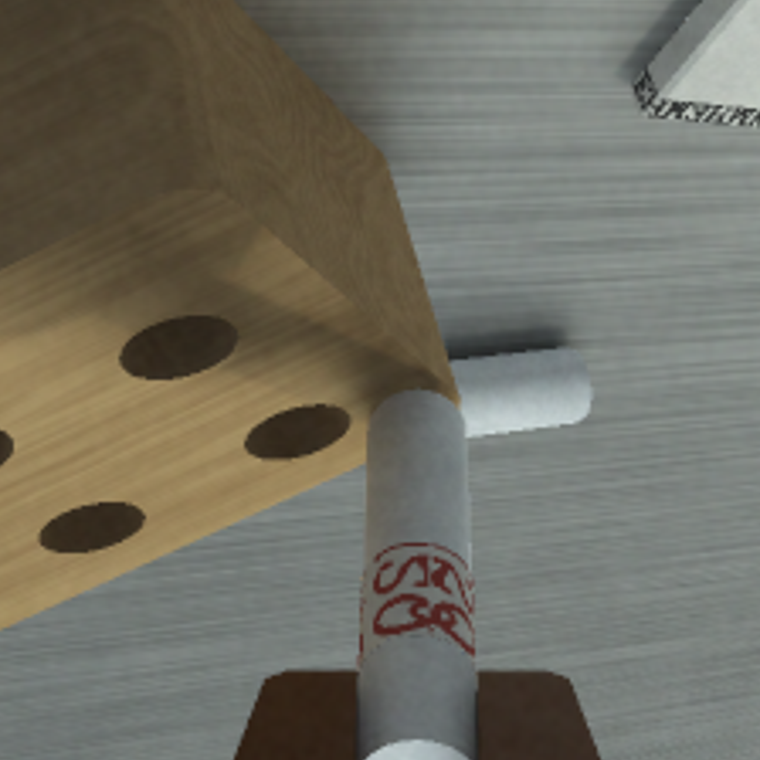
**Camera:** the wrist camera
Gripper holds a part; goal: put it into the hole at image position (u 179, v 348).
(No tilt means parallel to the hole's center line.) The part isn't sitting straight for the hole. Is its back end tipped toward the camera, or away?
Toward

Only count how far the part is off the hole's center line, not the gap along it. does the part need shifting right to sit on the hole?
no

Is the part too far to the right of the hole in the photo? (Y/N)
Y

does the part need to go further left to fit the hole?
yes

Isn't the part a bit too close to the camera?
No

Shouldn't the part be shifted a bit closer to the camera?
Yes

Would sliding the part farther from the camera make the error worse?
Yes

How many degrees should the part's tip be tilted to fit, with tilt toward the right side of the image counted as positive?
-12°

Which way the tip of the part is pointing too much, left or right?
It points too much to the right.

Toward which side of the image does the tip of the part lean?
Right
